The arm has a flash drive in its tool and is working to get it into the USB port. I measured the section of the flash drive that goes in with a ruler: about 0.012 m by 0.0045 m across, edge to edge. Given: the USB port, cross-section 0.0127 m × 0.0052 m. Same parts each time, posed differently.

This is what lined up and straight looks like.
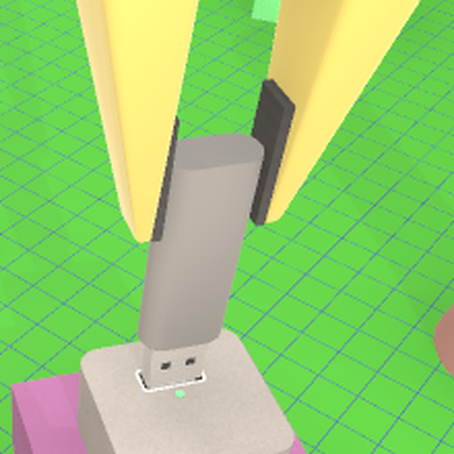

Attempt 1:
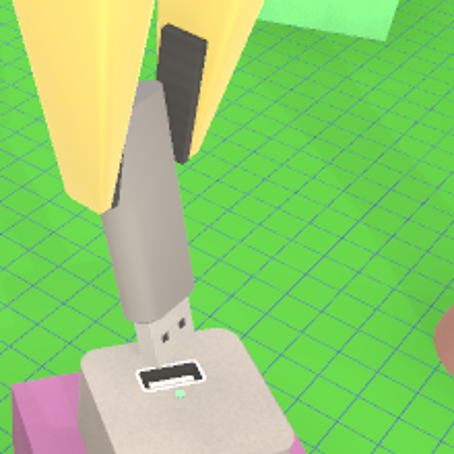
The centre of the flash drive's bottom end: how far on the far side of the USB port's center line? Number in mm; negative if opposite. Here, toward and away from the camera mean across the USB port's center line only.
+2.9
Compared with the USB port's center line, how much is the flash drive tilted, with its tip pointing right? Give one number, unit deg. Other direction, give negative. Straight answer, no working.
+17

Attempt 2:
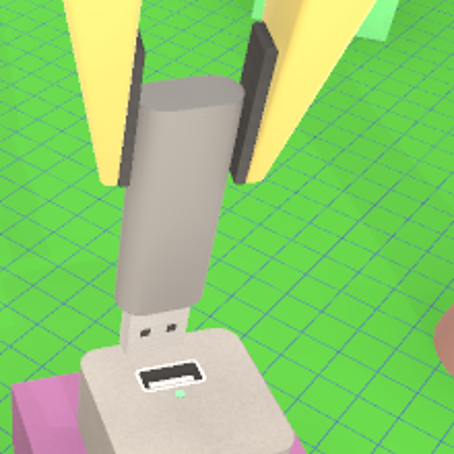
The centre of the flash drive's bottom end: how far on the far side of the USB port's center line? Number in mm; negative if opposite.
-2.2
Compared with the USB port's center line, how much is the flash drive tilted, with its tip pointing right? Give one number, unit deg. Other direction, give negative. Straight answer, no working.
0
